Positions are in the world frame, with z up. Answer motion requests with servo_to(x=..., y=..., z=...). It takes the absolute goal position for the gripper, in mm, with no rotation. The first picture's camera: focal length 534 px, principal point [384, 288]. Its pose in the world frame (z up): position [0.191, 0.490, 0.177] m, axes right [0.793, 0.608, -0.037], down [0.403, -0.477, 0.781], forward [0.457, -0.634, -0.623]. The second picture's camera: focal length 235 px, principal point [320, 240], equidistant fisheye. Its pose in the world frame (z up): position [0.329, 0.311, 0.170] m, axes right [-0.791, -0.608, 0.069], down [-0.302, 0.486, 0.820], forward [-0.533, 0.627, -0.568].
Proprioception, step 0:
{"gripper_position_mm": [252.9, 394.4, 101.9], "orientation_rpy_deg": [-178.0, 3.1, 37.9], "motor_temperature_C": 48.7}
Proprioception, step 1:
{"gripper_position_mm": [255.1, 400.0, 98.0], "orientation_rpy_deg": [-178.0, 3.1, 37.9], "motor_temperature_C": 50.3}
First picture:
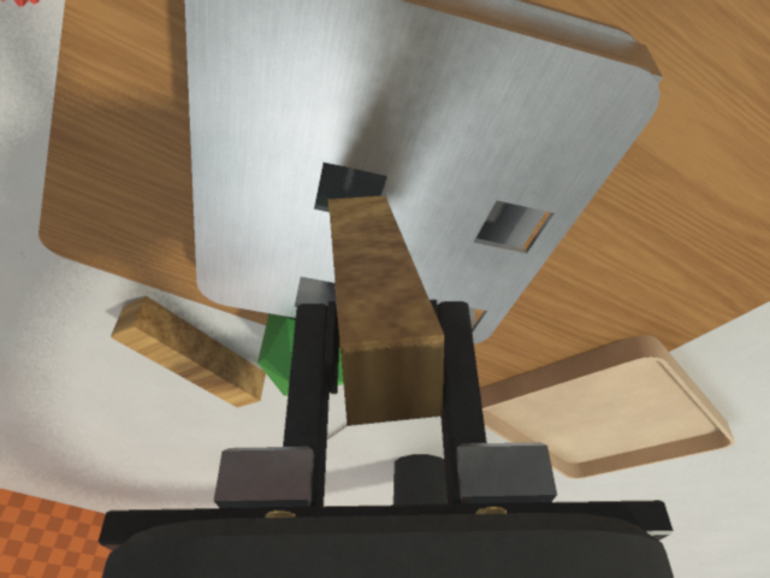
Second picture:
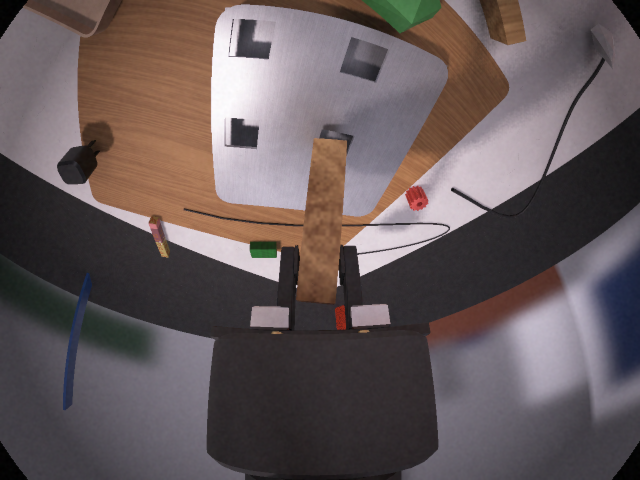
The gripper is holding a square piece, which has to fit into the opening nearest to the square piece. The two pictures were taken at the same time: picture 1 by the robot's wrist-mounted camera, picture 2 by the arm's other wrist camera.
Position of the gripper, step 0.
[252.9, 394.4, 101.9]
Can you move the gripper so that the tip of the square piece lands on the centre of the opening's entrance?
servo_to(x=248.5, y=402.3, z=87.7)
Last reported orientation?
[-178.0, 3.1, 37.9]
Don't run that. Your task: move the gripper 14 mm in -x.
servo_to(x=241.1, y=400.0, z=98.0)
